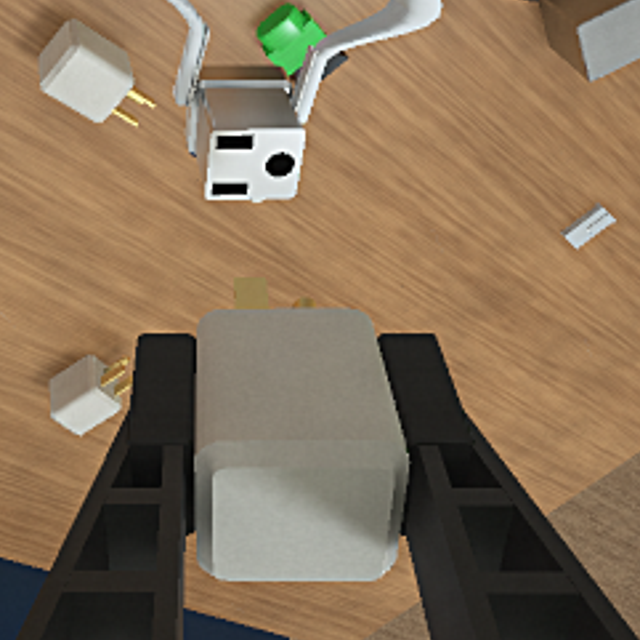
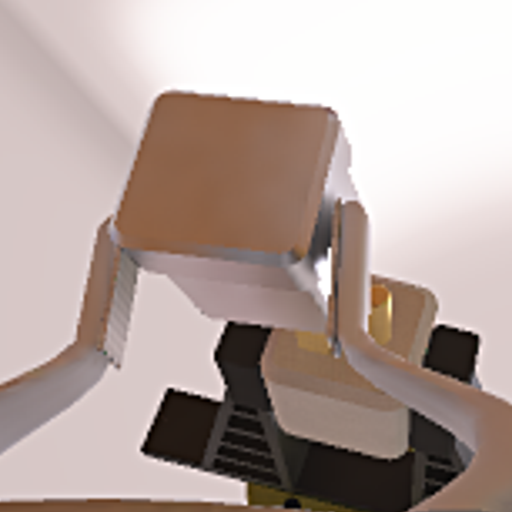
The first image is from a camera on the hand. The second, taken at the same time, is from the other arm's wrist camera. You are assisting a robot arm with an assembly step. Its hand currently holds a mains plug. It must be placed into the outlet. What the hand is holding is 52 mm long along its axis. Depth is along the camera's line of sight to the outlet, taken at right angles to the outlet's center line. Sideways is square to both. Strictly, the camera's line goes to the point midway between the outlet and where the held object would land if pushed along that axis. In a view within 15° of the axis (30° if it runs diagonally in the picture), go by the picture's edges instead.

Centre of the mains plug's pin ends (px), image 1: [274, 305]
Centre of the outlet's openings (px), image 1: [254, 165]
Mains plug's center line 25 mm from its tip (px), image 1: [285, 394]
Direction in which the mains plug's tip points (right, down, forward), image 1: [0.02, -0.46, 0.89]
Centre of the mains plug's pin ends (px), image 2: [346, 287]
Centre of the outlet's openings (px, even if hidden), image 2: [288, 266]
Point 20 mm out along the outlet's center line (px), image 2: [321, 316]
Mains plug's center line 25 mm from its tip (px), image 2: [352, 344]
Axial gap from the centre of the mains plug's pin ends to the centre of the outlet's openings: 33.1 mm
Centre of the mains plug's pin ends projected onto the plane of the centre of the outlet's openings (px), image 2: [298, 200]
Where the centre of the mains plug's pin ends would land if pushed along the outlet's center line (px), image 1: [245, 204]
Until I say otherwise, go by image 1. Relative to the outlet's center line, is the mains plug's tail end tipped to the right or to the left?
Left
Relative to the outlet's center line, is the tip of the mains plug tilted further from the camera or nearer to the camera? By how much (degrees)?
9° further
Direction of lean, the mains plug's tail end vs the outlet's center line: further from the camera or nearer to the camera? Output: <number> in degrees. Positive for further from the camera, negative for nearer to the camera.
-9
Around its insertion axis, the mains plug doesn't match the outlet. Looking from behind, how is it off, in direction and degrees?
Counter-clockwise by 4°
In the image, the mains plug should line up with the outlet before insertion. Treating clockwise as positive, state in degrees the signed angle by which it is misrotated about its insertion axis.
-4°
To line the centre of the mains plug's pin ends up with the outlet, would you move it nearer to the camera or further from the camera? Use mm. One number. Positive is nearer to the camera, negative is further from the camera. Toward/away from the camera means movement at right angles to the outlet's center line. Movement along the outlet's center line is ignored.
9.9
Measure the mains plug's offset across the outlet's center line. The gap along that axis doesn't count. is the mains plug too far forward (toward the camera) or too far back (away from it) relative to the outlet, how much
too far back, 9.9 mm
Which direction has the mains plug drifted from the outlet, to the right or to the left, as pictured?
It has drifted to the left.
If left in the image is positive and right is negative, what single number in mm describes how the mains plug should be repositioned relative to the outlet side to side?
-4.6 mm
